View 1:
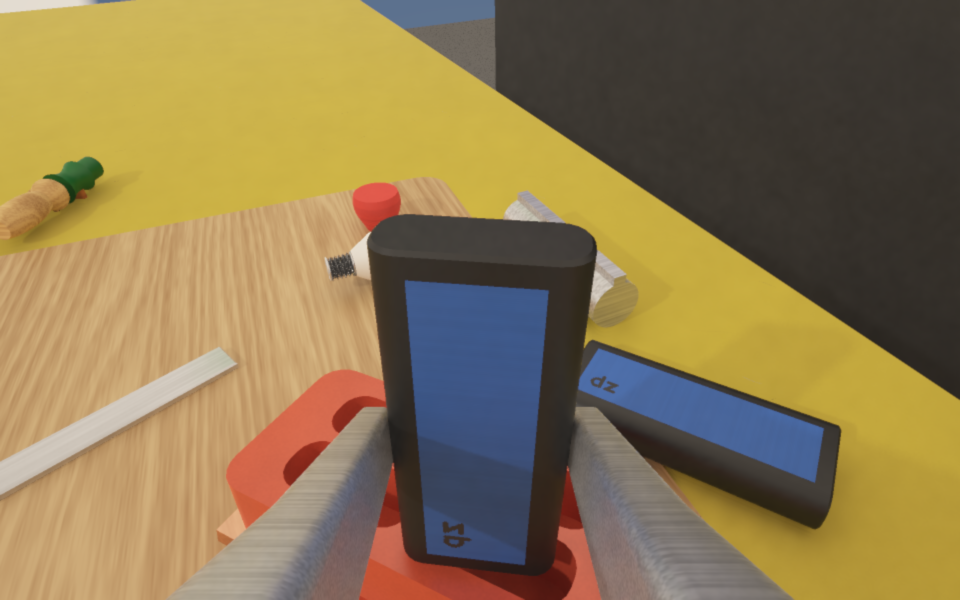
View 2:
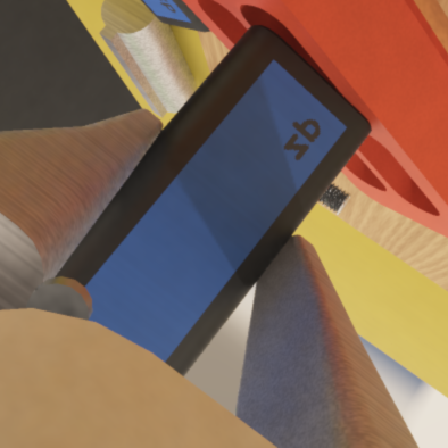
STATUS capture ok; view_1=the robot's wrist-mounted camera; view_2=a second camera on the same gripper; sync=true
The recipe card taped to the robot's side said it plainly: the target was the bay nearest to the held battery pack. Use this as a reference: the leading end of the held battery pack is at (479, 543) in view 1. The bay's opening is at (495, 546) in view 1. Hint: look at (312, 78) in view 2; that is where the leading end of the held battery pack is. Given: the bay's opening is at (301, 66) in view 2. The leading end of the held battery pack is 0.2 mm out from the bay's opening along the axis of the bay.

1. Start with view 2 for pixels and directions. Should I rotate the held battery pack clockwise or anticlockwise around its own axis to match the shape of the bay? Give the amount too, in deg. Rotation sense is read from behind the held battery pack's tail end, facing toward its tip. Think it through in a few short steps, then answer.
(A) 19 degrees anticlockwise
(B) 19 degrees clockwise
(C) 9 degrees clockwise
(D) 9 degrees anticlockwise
Across its tip, its midline runs from (256, 25) to (365, 127)
Matched to the bay, that would run from (268, 25) to (351, 124)
So it's rolled about 19° anticlockwise
Final answer: B
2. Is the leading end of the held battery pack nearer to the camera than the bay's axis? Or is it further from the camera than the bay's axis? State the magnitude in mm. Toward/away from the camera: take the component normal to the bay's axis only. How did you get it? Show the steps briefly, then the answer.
View 2: tip at (312, 78), bay at (301, 66)
View 1: tip at (479, 543), bay at (495, 546)
Let g be the gap along the axis, d the offset away from view 2's camera, and s the offset to the right in view 2
s ≈ 3.7 mm
In view 2 it looks 0.5 mm out along the axis: 0.96 g + 0.28 d = 0.5
In view 1 it looks 0.6 mm out along the axis: 0.53 g + 0.83 d - 0.16 s = 0.6
Solving: g = 0.1 mm, d = 1.4 mm
Final answer: 1.4 mm further
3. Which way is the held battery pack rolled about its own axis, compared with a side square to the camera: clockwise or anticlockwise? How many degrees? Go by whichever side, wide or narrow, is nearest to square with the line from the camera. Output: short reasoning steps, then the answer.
Across its tip, its midline runs from (256, 25) to (365, 127)
Square to the camera, that would run from (252, 30) to (372, 126)
So it's rolled about 15° clockwise
Final answer: 15 degrees clockwise
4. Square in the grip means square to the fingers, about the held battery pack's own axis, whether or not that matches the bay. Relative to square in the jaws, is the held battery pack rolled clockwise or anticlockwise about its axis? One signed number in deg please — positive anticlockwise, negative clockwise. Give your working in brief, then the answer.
Across its tip, its midline runs from (256, 25) to (365, 127)
Square in the fingers, that would run from (254, 27) to (368, 127)
So it's rolled about 7° clockwise
Final answer: -7
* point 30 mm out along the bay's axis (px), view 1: (497, 465)
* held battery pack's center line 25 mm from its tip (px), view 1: (479, 476)
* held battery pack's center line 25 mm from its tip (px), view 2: (244, 162)
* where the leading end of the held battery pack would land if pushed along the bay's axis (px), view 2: (313, 77)
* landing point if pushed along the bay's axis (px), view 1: (479, 543)
